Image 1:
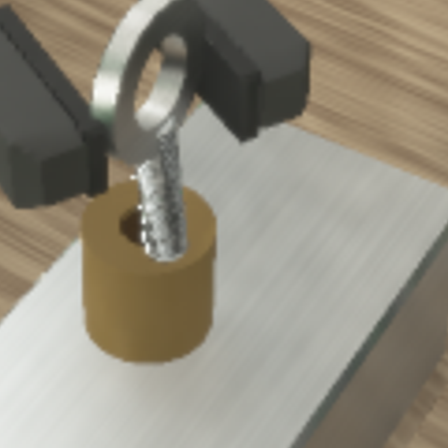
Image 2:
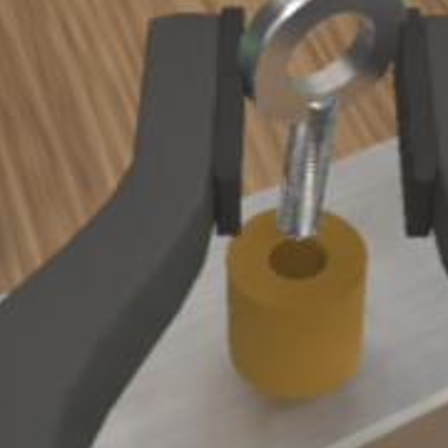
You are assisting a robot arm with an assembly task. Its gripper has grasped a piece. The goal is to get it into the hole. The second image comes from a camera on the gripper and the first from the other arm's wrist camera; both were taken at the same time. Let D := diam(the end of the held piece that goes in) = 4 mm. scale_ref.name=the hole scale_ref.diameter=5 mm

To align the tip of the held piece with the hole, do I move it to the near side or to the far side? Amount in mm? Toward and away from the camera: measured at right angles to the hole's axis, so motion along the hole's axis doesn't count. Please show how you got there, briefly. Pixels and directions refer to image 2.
Image 2: tip at (297, 224), hole at (296, 256)
Image 1: tip at (166, 247), hole at (148, 224)
Let g be the gap along the axis, d the offset away from image 2's camera, and s the offset to the right in image 2
s ≈ 0.0 mm
In image 2 it looks 2.9 mm out along the axis: 0.67 g + 0.74 d = 2.9
In image 1 it looks -2.1 mm out along the axis: 0.71 g - 0.63 d - 0.32 s = -2.1
Solving: g = 0.3 mm, d = 3.7 mm
Final answer: 3.7 mm to the near side

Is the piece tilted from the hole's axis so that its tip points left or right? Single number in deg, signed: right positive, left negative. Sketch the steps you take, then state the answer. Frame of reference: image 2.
Tip at (297, 224)
20 mm back along its center line: (322, 57)
If it were straight, that would be at (300, 56)
The difference has a component of 21.8 px right
At about 12.23 px/mm, that's 21.8 / 12.23 = 1.8 mm
Its back end leans asin(1.8 / 20) = 5° that way, so its tip points left
Final answer: -5

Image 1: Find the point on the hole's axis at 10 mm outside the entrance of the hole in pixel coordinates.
(149, 145)

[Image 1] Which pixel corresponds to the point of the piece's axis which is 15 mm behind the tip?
(154, 131)

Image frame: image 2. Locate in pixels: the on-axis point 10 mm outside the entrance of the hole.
(298, 177)

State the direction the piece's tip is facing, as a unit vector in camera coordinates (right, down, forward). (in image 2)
[-0.11, 0.74, 0.66]

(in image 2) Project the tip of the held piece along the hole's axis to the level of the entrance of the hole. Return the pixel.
(297, 226)

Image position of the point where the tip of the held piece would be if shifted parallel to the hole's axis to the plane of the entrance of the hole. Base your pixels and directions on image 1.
(166, 249)

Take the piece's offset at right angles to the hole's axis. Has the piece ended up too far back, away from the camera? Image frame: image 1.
No
